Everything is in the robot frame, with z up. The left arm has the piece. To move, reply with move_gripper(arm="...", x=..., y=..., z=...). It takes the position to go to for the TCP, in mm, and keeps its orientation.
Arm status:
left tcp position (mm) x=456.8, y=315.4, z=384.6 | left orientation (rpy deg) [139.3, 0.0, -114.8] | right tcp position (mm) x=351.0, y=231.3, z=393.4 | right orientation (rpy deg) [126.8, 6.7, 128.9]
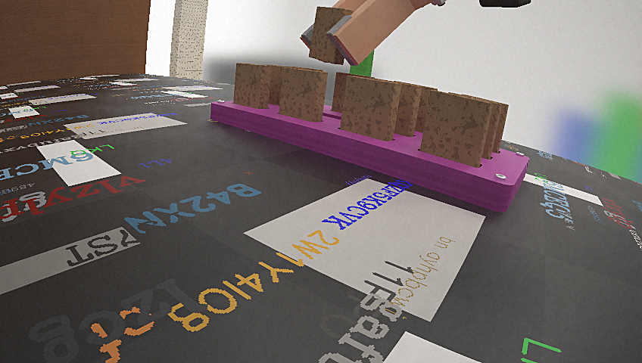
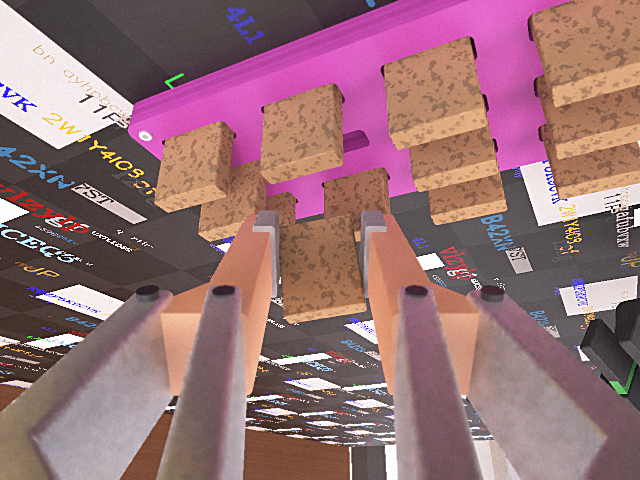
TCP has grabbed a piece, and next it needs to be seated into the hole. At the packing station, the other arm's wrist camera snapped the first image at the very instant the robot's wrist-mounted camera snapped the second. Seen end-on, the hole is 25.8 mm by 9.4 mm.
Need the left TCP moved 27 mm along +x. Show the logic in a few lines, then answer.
Now at x=456.8, y=315.4, z=384.6
Move by x=27.0, y=0.0, z=0.0
x: 456.8 + 27.0 = 483.8
y: 315.4 + 0.0 = 315.4
z: 384.6 + 0.0 = 384.6
So: move_gripper(arm="left", x=483.8, y=315.4, z=384.6)

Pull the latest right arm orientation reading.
[126.8, 6.7, 128.9]
